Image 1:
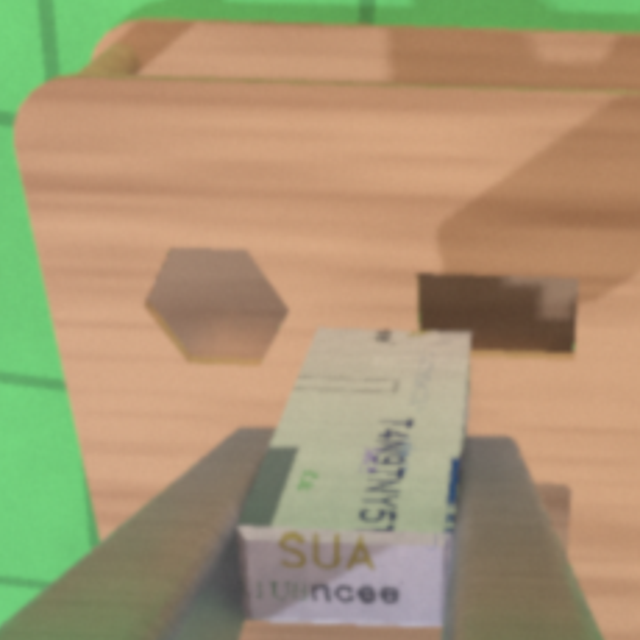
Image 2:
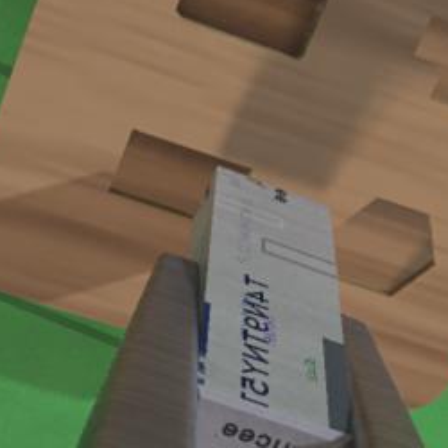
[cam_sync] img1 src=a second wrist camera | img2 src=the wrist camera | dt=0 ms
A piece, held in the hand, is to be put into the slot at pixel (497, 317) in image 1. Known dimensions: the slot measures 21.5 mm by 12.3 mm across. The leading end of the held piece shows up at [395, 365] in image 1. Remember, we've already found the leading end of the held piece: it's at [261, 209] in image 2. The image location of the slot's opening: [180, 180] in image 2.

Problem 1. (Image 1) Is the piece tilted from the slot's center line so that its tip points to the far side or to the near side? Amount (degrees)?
6.0 degrees to the far side

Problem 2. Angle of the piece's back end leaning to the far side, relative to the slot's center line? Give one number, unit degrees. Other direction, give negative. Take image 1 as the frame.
-6.0

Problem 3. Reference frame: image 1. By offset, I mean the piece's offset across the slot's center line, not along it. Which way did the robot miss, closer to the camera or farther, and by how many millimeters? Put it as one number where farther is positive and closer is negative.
+5.6 mm

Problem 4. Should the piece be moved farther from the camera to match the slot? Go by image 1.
No

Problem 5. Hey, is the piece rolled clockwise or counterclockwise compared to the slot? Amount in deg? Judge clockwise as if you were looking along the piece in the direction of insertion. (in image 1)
1.1 degrees clockwise
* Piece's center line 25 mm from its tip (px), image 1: [375, 451]
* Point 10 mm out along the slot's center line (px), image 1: [493, 352]
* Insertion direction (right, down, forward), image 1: [0.03, -0.56, 0.83]
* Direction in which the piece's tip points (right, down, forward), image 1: [0.00, -0.47, 0.88]
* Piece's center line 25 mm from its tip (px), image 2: [260, 303]
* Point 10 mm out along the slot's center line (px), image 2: [179, 207]
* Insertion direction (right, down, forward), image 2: [-0.07, -0.28, 0.96]
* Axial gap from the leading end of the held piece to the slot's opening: 8.1 mm
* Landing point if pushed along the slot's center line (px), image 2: [258, 187]
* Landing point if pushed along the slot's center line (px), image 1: [402, 336]

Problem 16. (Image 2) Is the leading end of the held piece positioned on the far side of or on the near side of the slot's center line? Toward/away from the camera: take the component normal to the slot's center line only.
Far side

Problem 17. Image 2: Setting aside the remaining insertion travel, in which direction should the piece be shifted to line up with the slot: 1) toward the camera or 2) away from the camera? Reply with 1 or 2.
1
